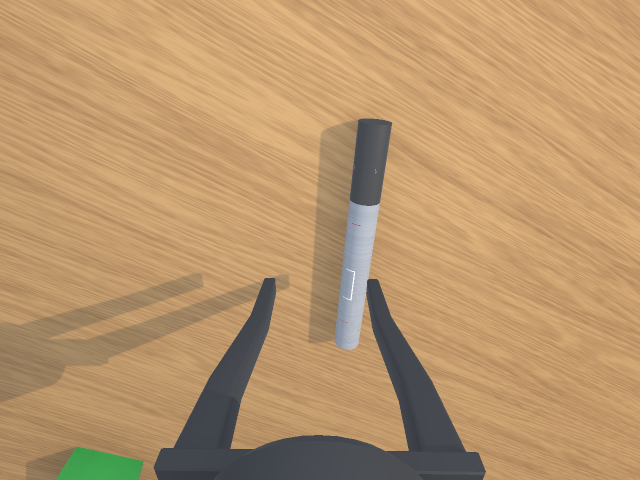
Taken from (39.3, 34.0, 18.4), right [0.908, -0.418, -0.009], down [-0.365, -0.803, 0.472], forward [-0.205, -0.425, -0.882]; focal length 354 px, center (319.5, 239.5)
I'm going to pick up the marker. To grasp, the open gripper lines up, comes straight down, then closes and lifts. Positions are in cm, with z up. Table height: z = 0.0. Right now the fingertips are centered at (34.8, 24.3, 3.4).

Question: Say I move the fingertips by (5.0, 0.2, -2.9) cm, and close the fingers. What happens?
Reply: A finger hits the marker on the way in.

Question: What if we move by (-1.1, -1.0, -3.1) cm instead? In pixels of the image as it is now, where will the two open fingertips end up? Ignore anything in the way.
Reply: (272, 274) and (349, 275)

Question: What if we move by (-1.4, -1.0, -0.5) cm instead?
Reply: (263, 303) and (349, 304)

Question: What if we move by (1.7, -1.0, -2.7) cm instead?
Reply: (314, 261) and (395, 262)
